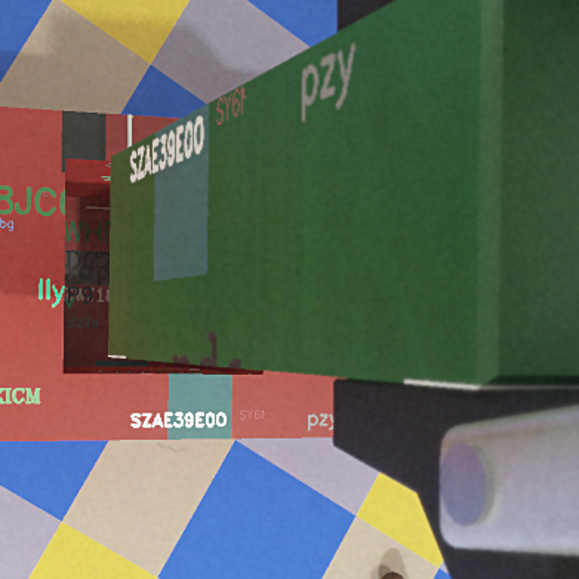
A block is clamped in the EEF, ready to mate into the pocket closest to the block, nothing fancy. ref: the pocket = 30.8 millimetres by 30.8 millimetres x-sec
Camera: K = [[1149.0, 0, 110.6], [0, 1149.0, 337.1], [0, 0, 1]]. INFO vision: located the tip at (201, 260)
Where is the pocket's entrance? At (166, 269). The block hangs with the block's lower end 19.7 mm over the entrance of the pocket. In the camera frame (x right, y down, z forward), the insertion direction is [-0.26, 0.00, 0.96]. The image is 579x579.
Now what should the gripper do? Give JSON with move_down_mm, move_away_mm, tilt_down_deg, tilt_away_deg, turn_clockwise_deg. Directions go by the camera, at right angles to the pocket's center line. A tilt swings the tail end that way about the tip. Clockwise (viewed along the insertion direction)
{"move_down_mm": 0.3, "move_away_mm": 1.6, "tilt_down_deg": 0, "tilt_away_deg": 0, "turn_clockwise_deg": 0}

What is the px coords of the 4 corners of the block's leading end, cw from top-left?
(115, 164), (286, 174), (284, 351), (113, 350)

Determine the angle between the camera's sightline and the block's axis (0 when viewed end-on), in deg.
20

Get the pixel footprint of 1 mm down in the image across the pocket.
6.8

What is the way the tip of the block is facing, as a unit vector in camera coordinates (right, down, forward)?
[-0.26, -0.01, 0.96]

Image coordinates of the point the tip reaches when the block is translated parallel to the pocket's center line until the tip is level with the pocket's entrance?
(155, 268)

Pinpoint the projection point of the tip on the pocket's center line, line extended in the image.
(213, 260)
